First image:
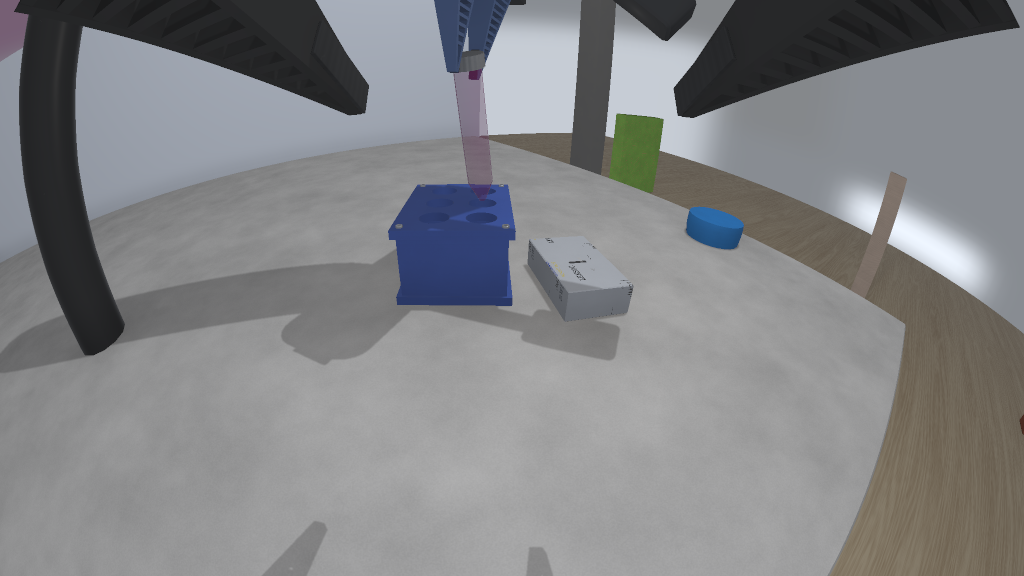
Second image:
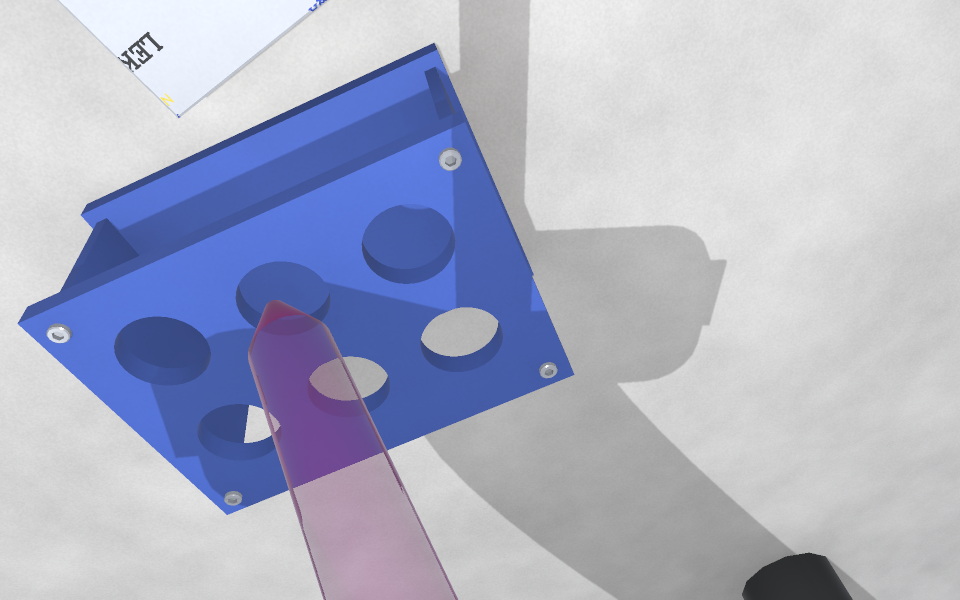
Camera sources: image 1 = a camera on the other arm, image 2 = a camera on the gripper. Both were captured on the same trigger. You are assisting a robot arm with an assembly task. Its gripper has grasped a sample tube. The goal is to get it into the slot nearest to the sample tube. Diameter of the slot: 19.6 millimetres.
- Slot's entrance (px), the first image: (482, 202)
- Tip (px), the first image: (482, 199)
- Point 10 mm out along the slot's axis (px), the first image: (482, 189)
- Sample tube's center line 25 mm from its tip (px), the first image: (478, 167)
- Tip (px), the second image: (274, 308)
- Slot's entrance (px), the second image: (283, 299)
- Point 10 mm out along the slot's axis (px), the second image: (280, 328)
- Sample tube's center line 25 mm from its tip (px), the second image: (304, 382)
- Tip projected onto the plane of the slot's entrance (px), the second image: (275, 302)
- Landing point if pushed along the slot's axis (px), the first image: (482, 202)
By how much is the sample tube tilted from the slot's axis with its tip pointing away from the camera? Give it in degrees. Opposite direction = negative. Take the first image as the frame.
15
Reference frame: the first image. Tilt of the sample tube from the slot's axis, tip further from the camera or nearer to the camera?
Further
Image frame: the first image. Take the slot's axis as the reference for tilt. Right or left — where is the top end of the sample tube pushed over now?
It is pushed over to the left.
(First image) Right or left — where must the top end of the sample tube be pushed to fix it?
It must be pushed to the right.
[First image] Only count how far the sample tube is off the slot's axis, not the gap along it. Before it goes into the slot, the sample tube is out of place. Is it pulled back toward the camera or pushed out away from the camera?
Pushed out
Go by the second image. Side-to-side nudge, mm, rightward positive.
1.6 mm
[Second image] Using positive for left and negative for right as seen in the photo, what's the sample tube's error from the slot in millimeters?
+1.6 mm
